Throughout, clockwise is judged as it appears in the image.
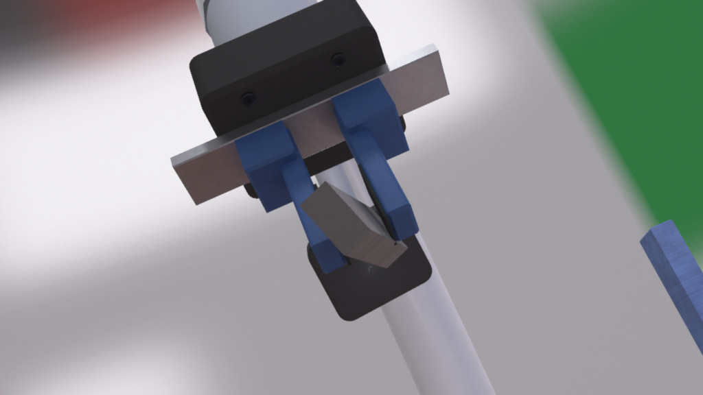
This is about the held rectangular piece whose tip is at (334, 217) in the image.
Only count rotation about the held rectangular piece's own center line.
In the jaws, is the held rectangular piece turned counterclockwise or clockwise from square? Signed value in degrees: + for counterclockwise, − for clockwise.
18

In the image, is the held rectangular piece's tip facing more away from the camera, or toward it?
Toward

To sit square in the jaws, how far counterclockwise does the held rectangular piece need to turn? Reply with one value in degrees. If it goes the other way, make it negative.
-18
